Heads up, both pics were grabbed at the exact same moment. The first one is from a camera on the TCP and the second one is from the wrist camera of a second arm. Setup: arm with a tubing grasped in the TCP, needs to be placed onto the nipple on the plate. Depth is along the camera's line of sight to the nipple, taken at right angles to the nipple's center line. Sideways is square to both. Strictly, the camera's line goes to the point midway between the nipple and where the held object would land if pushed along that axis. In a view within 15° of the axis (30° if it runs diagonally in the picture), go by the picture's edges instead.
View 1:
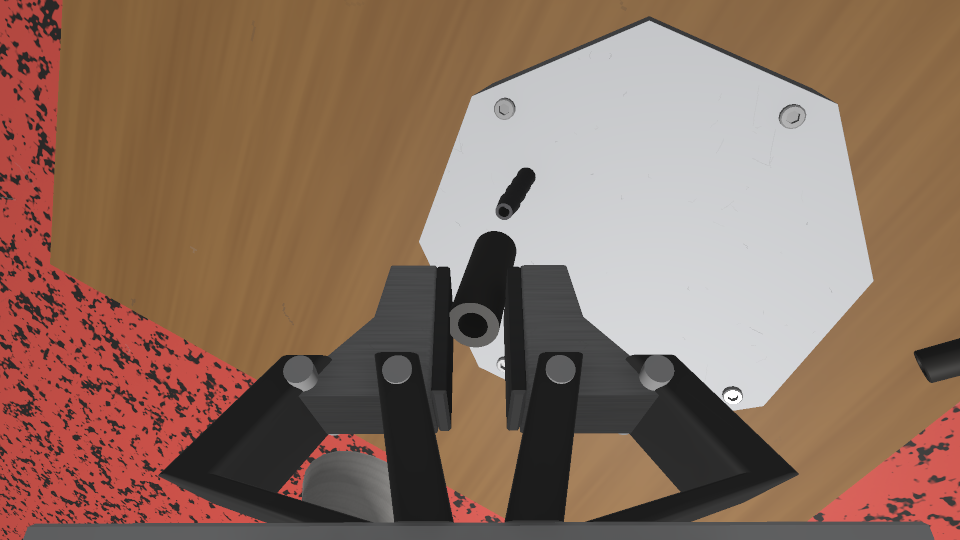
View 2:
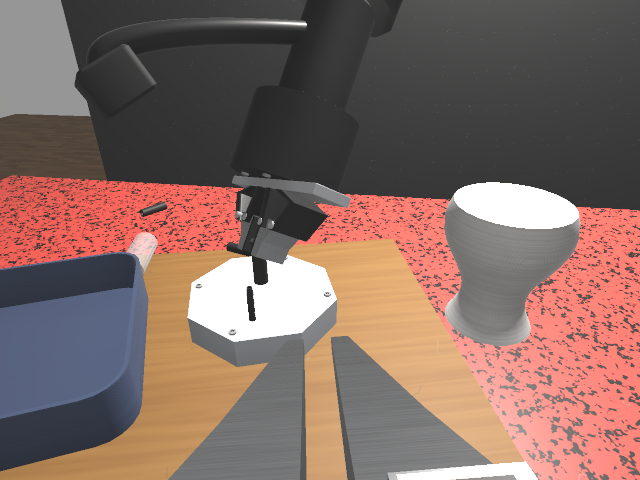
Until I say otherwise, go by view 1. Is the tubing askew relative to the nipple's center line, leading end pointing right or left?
left

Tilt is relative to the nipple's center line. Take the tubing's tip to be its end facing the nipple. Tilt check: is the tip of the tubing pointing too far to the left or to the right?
left

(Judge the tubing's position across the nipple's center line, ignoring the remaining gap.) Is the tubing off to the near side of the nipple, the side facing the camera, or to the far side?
far

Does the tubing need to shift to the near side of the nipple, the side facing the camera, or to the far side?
near
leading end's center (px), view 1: [495, 249]
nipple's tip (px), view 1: [503, 211]
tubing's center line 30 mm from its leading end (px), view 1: [472, 325]
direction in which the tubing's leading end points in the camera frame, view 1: [0.16, -0.47, 0.87]
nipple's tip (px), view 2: [249, 287]
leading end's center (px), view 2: [261, 281]
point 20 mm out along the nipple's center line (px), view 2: [246, 261]
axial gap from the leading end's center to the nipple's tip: 2.0 mm
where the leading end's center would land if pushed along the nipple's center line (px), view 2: [261, 284]
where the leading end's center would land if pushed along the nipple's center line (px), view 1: [497, 246]
